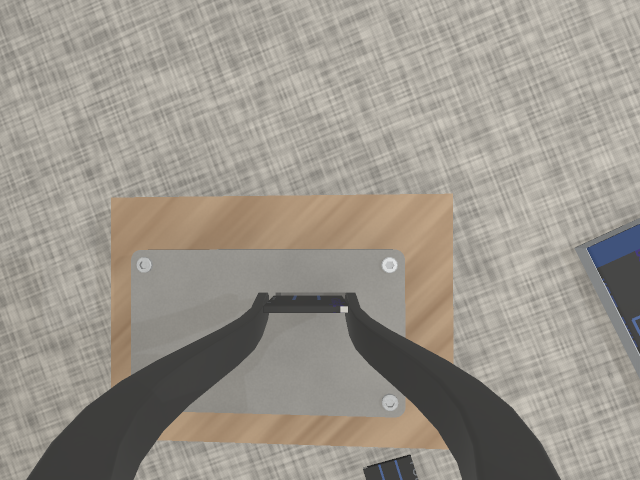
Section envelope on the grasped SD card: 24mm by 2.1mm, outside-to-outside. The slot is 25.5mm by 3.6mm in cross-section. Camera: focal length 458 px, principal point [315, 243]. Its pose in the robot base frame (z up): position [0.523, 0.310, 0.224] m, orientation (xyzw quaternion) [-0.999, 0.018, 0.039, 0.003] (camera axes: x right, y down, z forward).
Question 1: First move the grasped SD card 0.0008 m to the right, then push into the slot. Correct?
Not yet. Swing the grasped SD card's tail end 4 degrees to the left, pivoting on its leading end. Then make that move, and guide it straight in.

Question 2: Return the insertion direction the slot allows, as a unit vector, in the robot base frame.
[0.00, 0.00, -1.00]

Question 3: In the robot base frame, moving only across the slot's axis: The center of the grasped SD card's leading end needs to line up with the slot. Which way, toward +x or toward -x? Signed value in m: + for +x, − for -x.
0.0008

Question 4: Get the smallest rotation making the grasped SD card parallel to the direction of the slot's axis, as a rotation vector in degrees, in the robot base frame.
[1, -5, 0]

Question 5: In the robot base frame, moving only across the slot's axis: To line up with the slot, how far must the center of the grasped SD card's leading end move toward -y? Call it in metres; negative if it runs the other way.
-0.0001
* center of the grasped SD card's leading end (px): [307, 298]
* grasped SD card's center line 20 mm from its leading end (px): [306, 304]
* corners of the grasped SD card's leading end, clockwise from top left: [273, 295], [341, 295], [341, 301], [273, 301]
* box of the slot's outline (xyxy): [275, 292, 346, 302]
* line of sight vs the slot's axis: 8 degrees

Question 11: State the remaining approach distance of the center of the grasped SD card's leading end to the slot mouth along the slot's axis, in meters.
Can't tell exactly when looking along the axis: about 0.0000 to 0.0100 m. A look from the side would help.
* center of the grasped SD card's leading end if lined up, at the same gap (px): [310, 298]
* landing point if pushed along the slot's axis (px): [308, 297]
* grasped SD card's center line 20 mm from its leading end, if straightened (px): [301, 306]
